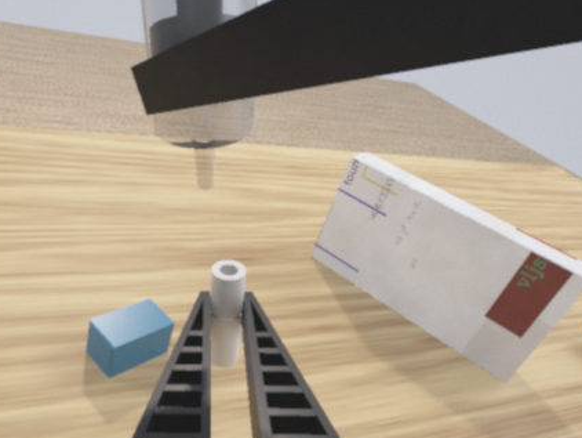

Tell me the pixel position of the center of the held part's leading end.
(205, 185)

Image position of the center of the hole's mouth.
(228, 269)

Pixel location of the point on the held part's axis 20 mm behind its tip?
(203, 110)

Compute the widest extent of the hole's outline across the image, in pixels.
19

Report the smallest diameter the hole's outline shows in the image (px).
11

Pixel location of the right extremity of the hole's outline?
(238, 270)

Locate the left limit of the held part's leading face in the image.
(197, 185)

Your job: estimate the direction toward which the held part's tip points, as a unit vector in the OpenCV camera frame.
[0.03, 0.75, 0.66]

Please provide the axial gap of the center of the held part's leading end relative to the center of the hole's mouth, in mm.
26.4

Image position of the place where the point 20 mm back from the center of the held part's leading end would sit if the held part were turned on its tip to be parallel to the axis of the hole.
(208, 107)

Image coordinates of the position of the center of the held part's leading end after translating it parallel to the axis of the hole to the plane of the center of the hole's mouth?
(202, 268)

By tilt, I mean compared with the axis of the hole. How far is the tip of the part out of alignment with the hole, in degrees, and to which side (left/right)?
3 degrees, right

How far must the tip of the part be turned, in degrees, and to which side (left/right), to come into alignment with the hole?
3 degrees, left

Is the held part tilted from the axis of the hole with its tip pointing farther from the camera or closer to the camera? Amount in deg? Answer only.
5° farther

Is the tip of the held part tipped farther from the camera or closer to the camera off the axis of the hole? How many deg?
5° farther

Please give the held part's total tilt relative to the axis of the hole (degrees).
6
